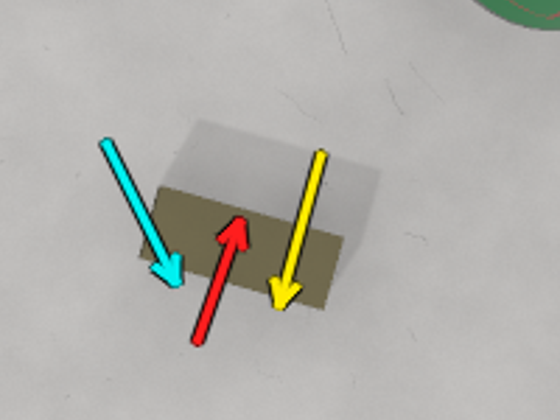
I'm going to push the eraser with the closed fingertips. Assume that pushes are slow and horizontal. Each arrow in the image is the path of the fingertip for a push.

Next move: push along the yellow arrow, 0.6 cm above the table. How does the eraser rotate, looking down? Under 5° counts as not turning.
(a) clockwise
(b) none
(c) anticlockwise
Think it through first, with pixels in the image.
The push goes from [321, 154] to [279, 304].
In the image, it goes mostly down.
The center of mass is at [240, 247].
The push's line passes right of the center of mass.
Pushing down, right of the center of mass, turns it clockwise.
Answer: a
